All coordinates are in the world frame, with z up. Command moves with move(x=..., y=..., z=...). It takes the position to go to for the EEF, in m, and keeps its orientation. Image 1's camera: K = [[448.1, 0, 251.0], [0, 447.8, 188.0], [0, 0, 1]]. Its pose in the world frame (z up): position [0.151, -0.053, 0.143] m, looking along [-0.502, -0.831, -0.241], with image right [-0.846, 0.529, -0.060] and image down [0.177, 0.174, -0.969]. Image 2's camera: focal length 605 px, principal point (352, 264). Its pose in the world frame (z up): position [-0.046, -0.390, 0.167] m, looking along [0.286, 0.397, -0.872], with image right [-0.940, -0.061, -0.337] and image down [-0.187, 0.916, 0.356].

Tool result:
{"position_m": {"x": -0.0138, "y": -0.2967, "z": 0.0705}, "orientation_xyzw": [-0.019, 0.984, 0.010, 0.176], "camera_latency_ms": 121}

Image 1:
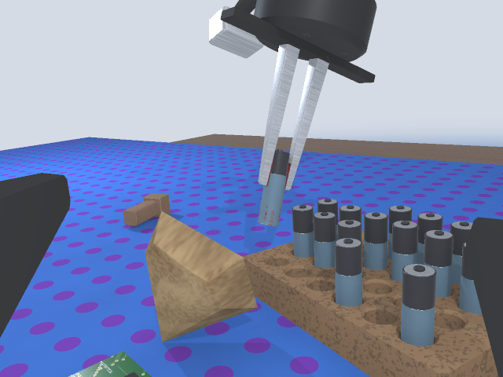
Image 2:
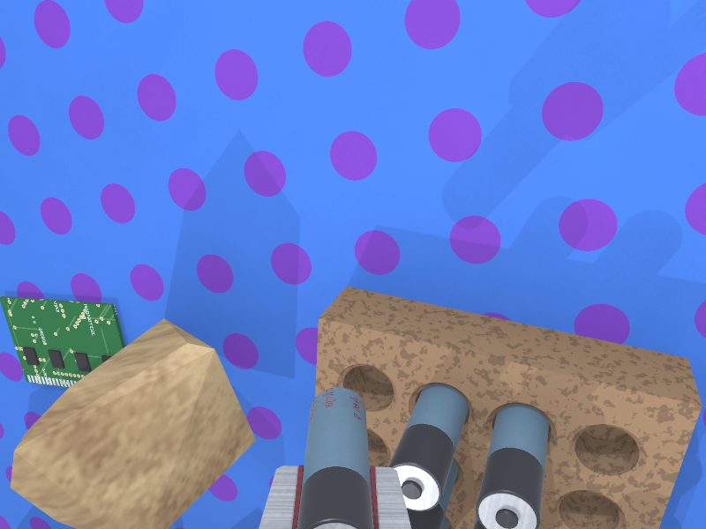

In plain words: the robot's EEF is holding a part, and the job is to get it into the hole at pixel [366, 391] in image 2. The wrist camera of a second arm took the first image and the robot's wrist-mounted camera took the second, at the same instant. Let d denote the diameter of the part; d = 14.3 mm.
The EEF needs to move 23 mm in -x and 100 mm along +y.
move(x=-0.0368, y=-0.1967, z=0.0705)

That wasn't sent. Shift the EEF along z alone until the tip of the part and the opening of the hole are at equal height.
move(x=-0.0138, y=-0.2967, z=0.0475)

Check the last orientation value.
[-0.019, 0.984, 0.010, 0.176]
